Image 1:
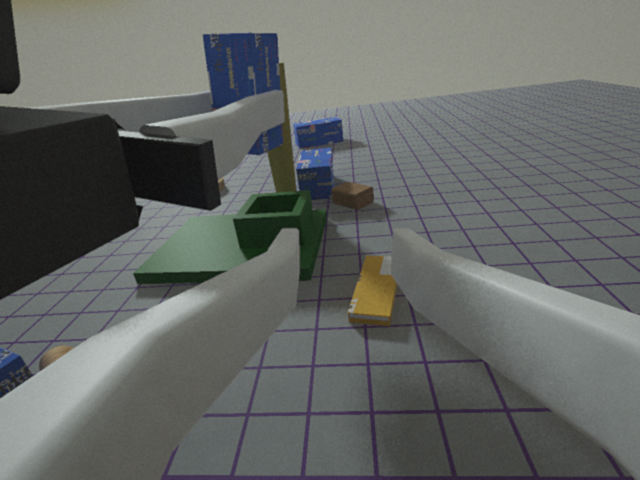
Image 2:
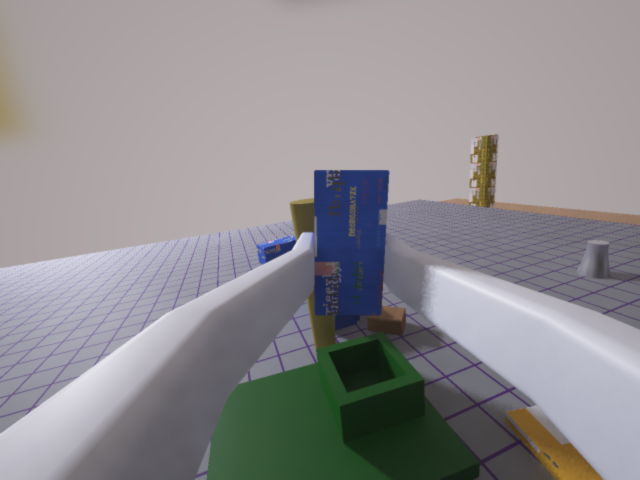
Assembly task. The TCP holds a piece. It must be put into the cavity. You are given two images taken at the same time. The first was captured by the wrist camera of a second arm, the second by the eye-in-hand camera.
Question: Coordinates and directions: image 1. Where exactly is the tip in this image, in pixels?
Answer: (251, 147)
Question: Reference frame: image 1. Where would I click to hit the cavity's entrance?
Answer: (273, 203)
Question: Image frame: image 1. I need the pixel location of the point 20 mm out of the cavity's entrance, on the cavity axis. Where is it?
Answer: (268, 173)
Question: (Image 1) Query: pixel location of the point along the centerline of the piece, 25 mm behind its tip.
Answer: (247, 103)
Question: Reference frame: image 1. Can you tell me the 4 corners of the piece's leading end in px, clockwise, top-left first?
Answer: (218, 151), (244, 140), (282, 144), (259, 155)
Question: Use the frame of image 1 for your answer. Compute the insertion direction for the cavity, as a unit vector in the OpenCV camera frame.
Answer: [0.12, 0.89, 0.45]
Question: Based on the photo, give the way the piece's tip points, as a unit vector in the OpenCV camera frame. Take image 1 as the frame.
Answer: [0.01, 0.88, 0.47]
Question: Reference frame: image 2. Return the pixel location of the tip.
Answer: (345, 301)
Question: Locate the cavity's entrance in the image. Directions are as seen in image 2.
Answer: (364, 362)
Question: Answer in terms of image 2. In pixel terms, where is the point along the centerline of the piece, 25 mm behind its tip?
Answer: (346, 249)
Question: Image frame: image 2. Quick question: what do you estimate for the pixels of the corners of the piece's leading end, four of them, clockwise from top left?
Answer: (316, 289), (369, 289), (379, 315), (315, 315)
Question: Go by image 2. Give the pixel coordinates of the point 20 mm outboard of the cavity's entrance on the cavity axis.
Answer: (361, 328)
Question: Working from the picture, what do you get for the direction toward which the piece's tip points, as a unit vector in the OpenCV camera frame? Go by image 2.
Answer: [0.00, 0.97, 0.23]
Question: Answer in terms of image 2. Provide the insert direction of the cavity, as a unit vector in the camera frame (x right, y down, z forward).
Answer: [0.10, 0.96, 0.26]
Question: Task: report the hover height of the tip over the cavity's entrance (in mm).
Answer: 36.4
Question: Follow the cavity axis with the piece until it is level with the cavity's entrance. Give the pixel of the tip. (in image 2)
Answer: (350, 366)
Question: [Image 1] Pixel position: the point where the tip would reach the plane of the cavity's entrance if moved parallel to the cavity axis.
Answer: (262, 204)
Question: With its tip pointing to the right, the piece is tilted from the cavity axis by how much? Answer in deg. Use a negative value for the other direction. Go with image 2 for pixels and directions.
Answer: -6
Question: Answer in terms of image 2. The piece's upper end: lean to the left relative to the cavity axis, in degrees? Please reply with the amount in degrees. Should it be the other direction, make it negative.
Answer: -6
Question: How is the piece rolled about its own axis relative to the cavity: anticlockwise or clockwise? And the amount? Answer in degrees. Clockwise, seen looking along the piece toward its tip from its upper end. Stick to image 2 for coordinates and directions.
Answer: 15 deg clockwise
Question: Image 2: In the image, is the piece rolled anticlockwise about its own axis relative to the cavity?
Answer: No
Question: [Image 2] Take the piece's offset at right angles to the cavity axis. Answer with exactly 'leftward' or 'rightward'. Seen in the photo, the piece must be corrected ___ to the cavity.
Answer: rightward
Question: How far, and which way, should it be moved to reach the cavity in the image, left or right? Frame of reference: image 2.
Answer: 7.0 mm right
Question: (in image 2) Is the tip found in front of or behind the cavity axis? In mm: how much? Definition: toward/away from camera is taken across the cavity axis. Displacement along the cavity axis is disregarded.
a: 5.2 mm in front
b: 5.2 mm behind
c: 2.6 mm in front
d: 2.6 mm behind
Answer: c
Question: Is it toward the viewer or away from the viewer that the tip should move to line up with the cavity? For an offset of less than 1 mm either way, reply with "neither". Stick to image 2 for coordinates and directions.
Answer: Away
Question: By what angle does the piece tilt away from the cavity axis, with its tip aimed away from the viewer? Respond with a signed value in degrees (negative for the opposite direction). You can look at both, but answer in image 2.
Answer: -2
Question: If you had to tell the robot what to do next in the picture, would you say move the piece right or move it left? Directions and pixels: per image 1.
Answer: I'd say move it right.
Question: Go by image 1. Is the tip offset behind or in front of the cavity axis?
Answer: Behind
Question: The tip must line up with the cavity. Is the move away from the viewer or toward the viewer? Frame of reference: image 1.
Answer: Toward
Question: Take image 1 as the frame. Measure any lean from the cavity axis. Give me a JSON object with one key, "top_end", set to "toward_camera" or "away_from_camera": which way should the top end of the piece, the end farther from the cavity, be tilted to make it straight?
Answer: {"top_end": "away_from_camera"}
